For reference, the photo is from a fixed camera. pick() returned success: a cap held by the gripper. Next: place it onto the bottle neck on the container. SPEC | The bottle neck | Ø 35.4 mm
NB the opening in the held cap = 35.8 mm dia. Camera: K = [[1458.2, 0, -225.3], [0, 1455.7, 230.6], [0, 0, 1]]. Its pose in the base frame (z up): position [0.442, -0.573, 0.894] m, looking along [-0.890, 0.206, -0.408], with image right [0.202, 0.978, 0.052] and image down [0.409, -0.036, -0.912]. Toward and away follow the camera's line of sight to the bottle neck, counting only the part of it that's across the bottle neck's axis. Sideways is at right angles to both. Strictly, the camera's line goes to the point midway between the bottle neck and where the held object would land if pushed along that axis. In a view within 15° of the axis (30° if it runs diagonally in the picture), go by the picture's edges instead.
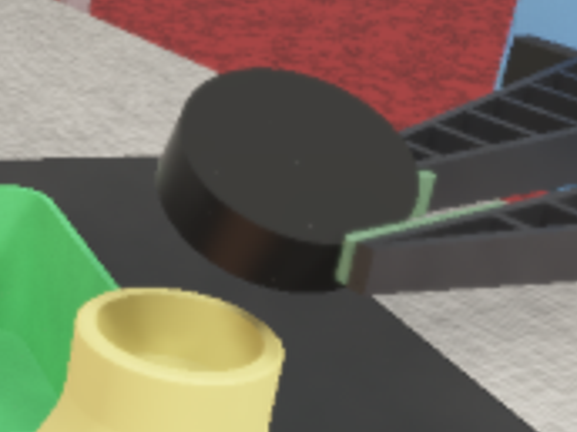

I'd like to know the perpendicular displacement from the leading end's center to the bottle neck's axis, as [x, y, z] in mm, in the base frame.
[-1.0, -12.0, 0.0]

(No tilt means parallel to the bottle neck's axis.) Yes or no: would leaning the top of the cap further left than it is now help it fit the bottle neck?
yes

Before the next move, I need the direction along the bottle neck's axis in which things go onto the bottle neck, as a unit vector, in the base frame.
[0.00, 0.00, -1.00]

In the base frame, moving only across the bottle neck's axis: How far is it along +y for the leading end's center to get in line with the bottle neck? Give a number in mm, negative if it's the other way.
-12.0

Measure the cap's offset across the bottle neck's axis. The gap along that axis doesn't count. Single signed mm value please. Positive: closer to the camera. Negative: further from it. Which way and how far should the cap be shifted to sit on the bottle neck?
5.5

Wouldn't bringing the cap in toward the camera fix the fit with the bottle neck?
Yes

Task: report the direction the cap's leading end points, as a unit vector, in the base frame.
[-0.43, 0.03, -0.90]

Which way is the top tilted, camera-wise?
Toward the camera.

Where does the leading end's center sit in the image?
(270, 202)

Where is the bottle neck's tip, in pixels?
(178, 330)

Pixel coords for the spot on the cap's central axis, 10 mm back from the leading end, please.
(292, 162)

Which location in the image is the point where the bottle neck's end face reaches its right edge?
(279, 351)

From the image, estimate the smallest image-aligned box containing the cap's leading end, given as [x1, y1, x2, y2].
[156, 119, 386, 294]

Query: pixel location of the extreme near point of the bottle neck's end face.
(168, 374)

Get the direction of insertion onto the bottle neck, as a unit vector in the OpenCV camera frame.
[-0.05, 0.91, 0.41]

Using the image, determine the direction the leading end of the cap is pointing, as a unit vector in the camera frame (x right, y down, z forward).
[-0.11, 0.64, 0.76]

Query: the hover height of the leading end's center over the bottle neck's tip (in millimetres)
24.5

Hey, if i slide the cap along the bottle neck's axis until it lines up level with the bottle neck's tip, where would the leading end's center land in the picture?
(244, 330)

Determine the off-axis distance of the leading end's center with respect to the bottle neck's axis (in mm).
12.0
